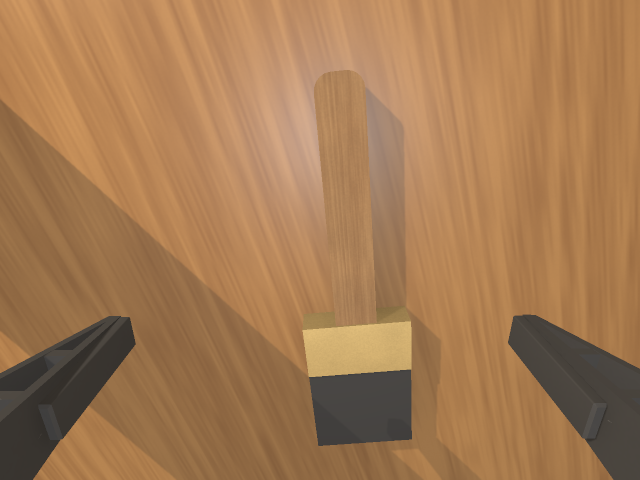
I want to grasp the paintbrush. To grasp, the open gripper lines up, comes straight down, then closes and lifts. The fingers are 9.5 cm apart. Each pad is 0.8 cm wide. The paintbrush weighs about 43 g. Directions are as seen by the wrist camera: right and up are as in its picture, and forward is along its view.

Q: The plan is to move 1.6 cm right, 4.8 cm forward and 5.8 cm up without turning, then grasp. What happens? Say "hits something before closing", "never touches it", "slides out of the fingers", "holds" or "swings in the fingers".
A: holds

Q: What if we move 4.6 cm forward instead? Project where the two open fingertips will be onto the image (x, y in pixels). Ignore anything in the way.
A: (195, 300) and (446, 299)

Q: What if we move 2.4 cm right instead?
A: (228, 330) and (604, 328)
